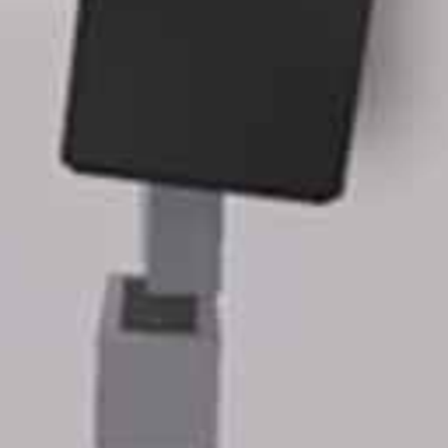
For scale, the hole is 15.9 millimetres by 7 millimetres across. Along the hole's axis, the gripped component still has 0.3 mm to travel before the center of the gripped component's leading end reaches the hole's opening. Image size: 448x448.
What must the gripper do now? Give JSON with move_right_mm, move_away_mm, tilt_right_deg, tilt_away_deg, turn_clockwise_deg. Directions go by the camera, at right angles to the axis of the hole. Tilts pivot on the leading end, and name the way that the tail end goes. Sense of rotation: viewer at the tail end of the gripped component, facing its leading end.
{"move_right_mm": -1.5, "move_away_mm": -10.0, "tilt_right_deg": 1, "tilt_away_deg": 1, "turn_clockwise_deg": 5}
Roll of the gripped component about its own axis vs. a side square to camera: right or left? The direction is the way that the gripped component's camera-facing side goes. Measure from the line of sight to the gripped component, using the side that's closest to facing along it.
right
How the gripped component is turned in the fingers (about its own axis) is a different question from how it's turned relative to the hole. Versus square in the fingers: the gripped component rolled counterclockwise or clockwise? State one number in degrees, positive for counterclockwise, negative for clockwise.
5
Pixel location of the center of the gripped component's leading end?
[177, 269]
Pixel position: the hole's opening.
[160, 304]
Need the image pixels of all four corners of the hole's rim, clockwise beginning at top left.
[124, 277], [197, 279], [201, 335], [116, 332]
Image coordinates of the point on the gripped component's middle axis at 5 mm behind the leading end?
[178, 219]
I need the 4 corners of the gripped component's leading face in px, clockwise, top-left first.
[139, 247], [203, 247], [221, 295], [148, 295]
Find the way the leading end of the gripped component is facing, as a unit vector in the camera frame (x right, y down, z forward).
[-0.01, 0.99, 0.13]
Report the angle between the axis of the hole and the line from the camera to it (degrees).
72
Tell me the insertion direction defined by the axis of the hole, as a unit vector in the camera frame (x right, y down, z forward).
[-0.03, 0.99, 0.11]
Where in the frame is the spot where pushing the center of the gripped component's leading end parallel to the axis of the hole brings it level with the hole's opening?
[177, 272]
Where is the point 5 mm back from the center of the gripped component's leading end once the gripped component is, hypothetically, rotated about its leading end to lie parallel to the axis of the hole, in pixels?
[179, 219]
